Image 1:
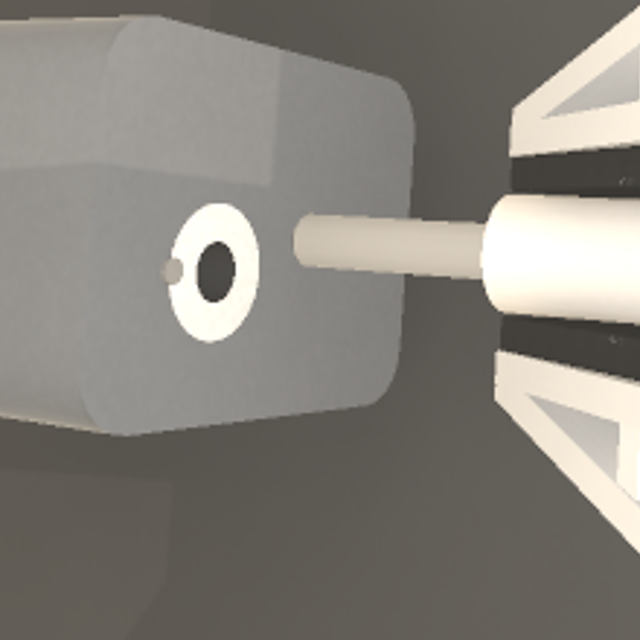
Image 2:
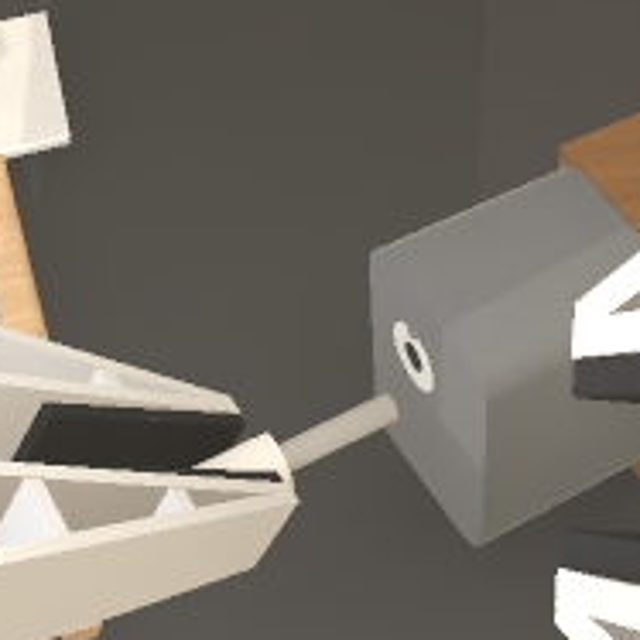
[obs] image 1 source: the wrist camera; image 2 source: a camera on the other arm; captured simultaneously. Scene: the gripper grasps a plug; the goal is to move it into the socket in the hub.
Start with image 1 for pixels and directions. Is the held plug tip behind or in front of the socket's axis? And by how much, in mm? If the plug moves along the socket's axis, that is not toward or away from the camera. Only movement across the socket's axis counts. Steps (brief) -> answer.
Image 1: tip at (302, 239), socket at (215, 272)
Image 2: tip at (394, 404), socket at (413, 356)
Let g be the gap along the axis, d the offset away from image 1's camera, and s the offset downward in image 1
s ≈ -3.0 mm
In image 1 it looks 6.3 mm out along the axis: 0.77 g + 0.63 d + 0.01 s = 6.3
In image 2 it looks 4.8 mm across the axis (down is positive): 0.56 d - 0.83 s = 4.8
Solving: g = 4.8 mm, d = 4.1 mm
So: 4.1 mm behind
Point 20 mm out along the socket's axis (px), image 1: (443, 290)
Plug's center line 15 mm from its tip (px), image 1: (472, 250)
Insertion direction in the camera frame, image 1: [-0.88, -0.03, 0.47]
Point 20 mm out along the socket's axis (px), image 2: (284, 418)
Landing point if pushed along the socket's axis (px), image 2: (424, 390)
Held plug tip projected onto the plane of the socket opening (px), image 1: (253, 236)

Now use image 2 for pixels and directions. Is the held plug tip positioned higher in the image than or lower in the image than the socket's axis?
Lower

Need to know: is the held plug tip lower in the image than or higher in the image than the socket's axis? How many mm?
4.8 mm lower
